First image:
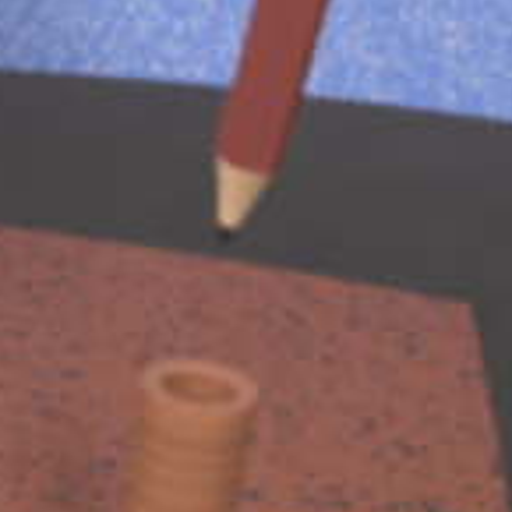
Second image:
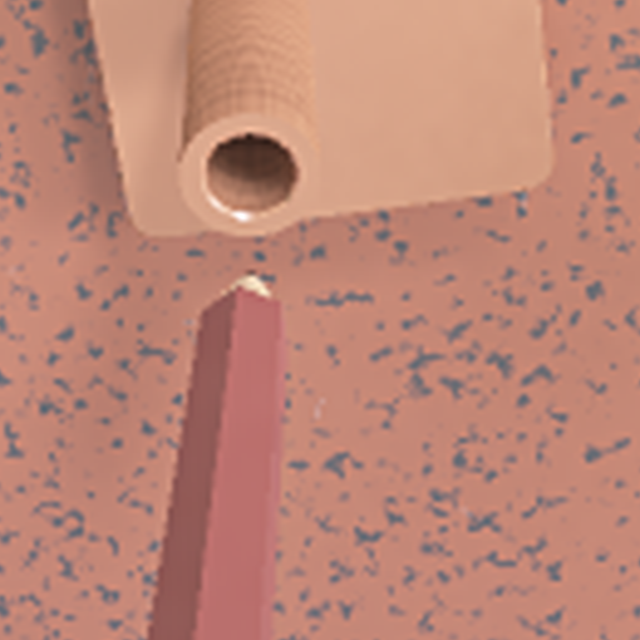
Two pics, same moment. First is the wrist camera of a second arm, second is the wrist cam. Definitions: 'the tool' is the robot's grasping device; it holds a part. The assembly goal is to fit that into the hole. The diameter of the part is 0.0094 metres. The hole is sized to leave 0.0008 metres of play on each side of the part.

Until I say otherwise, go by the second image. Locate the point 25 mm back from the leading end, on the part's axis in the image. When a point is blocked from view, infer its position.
[238, 385]

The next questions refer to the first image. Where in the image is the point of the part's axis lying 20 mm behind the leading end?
[261, 110]

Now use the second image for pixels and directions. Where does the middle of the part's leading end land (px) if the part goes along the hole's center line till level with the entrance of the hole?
[250, 171]

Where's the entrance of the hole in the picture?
[250, 176]

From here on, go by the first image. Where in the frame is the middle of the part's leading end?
[223, 243]

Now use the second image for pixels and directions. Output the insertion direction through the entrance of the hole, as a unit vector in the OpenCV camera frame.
[-0.05, -0.37, 0.93]

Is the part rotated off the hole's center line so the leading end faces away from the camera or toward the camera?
away

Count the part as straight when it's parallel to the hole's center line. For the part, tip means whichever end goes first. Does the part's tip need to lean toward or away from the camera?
It needs to lean toward the camera.

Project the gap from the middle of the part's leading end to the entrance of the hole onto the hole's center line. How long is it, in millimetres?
21.7 mm

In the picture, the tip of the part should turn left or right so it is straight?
left

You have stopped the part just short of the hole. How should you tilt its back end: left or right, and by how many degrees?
Right, 3°

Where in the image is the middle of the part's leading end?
[250, 275]

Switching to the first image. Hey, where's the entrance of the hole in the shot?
[200, 384]

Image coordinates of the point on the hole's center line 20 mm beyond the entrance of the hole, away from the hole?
[218, 253]

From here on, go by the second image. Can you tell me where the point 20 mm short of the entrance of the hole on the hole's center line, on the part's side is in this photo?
[250, 271]

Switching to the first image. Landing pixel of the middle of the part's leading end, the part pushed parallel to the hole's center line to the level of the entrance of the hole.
[202, 387]

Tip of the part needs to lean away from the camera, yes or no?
No

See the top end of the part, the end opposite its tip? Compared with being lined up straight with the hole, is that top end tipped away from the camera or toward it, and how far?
Toward the camera, 7 degrees.

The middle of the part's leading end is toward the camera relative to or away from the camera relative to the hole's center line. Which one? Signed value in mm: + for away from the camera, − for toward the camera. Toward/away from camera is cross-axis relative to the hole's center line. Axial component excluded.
-0.5
